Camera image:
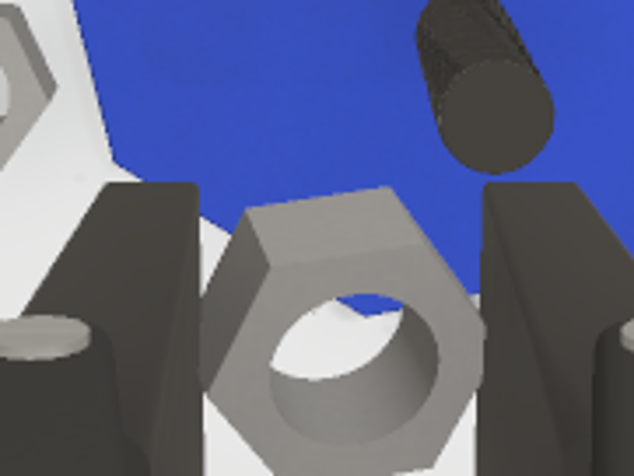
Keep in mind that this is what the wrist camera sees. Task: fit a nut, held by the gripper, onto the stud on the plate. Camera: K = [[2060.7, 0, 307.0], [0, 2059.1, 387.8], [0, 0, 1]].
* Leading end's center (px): x=324, y=307
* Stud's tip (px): x=496, y=119
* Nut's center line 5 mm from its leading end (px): x=341, y=344
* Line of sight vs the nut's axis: 31°
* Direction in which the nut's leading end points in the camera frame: [-0.21, -0.49, 0.84]
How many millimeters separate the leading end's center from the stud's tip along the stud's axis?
Hard to tell when looking along the axis: probably 36 to 54 mm. A side view would help.
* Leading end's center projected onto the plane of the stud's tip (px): x=320, y=152
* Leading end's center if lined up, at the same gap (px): x=553, y=264
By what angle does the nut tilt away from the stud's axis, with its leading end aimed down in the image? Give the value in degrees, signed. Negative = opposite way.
-10
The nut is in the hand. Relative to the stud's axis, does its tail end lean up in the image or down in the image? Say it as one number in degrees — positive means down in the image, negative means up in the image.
10
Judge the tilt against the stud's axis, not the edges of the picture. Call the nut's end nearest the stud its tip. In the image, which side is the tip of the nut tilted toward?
Left
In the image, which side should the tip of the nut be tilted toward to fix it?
Right
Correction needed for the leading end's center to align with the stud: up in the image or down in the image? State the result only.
Up
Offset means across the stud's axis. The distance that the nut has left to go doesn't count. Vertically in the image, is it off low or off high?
Low
